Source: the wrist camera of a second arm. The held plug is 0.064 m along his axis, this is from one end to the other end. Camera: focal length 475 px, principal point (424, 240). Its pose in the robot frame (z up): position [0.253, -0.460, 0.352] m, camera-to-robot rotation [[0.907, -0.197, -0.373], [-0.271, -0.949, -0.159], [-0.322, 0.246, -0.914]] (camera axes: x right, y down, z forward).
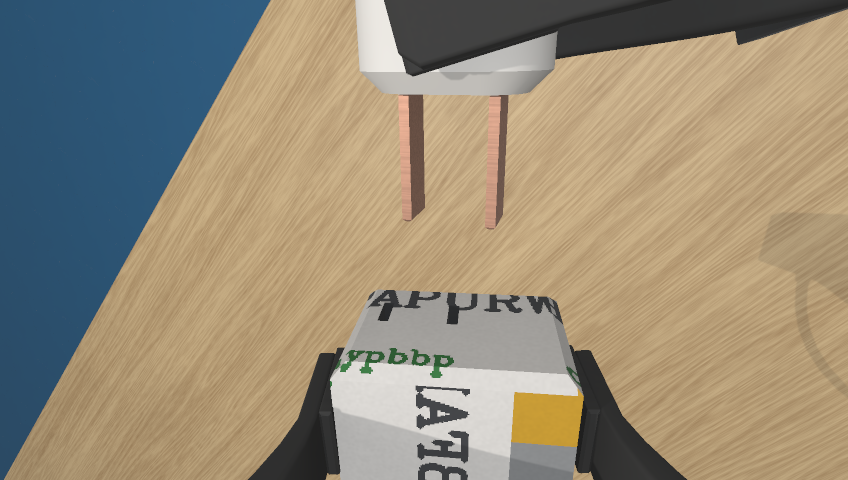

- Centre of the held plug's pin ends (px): (453, 219)
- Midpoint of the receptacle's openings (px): (419, 313)
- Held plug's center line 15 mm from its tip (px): (453, 119)
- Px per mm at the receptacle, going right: 5.3
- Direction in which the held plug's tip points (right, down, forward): [0.02, 0.93, 0.37]
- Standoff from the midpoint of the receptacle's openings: 21.6 mm
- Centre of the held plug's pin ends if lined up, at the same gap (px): (417, 202)
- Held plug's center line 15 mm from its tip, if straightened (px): (453, 119)
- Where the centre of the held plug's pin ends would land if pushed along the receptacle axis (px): (452, 339)
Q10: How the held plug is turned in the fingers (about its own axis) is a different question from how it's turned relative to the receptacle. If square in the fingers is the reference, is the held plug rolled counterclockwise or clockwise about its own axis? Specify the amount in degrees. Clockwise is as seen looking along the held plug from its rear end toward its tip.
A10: Clockwise, 12°
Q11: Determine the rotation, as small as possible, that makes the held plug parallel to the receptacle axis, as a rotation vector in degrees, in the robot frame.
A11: [0, 0, 0]
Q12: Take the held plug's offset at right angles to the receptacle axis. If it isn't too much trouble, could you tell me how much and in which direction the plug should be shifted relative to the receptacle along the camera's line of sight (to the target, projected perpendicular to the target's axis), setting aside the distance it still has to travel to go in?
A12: 8.9 mm away from the camera
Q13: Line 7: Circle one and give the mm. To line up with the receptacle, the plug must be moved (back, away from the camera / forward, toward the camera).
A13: Back, away from the camera, 8.9 mm
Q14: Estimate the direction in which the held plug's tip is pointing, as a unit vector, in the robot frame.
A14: [-0.31, -0.95, -0.11]
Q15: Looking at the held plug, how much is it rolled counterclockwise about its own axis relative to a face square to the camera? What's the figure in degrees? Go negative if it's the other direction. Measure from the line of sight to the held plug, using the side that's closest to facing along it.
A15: -15
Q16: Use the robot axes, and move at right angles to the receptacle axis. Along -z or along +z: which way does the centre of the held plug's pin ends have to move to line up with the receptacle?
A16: -z
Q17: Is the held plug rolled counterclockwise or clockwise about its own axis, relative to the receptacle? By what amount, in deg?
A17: Clockwise, 12°
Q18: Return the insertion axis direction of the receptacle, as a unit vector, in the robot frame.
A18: [-0.31, -0.95, -0.11]
